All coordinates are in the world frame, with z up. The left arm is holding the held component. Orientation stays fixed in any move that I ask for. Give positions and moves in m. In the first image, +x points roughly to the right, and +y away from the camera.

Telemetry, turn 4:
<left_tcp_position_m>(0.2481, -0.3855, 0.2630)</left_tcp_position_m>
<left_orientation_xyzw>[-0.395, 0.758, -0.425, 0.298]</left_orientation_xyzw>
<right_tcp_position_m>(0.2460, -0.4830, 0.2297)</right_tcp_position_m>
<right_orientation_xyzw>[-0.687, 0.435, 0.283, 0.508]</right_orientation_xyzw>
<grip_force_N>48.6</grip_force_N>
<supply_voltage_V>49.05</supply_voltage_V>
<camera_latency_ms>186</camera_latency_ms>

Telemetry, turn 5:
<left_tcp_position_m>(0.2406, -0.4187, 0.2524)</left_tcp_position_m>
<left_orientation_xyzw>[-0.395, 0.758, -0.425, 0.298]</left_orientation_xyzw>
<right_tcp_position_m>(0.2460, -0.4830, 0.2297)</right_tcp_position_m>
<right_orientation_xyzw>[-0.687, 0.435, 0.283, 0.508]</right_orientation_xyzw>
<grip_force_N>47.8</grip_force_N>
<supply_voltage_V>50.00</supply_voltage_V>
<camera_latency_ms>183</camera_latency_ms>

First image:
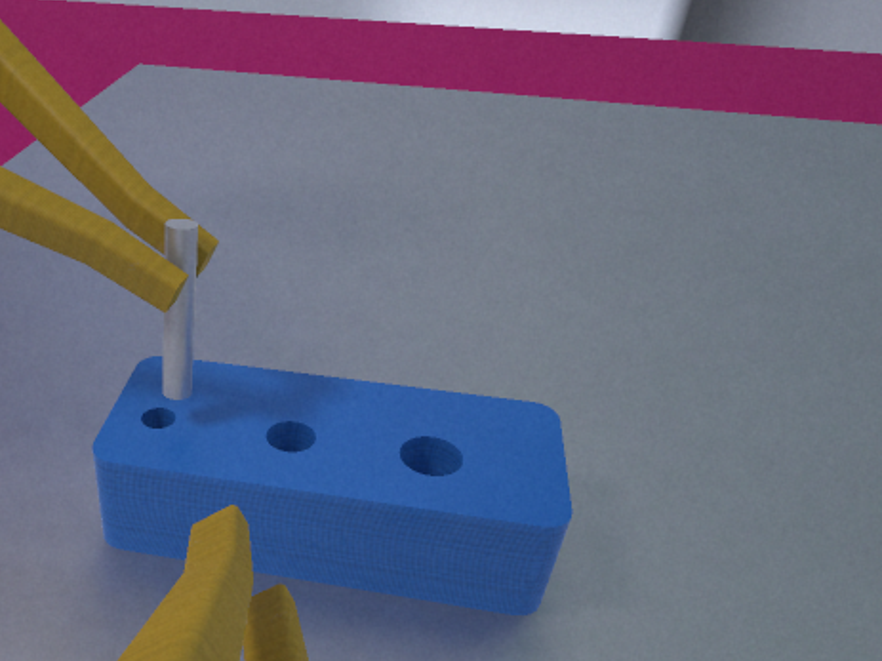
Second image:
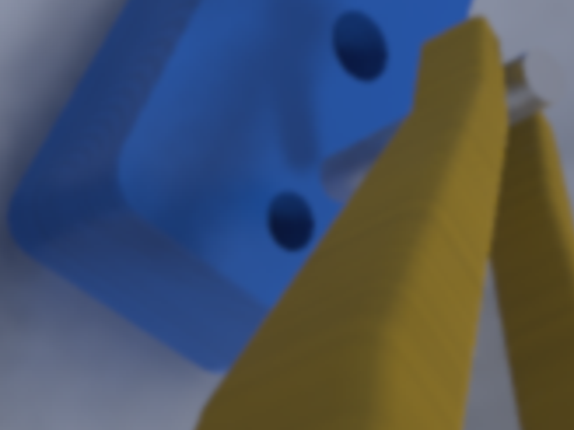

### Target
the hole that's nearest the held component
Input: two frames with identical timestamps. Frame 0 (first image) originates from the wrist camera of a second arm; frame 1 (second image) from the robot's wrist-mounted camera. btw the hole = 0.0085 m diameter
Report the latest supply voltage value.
50.00 V
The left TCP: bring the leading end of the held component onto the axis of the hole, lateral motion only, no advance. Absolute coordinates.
(0.2358, -0.4174, 0.2524)
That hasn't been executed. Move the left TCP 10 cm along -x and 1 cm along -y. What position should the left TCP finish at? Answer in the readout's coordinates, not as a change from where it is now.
(0.1406, -0.4287, 0.2524)
